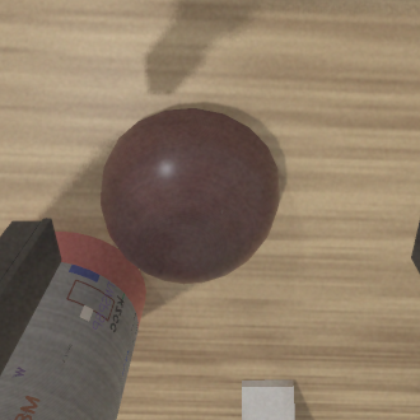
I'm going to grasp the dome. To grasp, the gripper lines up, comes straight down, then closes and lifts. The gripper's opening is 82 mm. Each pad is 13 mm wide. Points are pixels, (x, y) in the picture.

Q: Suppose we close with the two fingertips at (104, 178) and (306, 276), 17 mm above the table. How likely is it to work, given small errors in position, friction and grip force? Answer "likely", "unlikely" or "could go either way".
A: could go either way
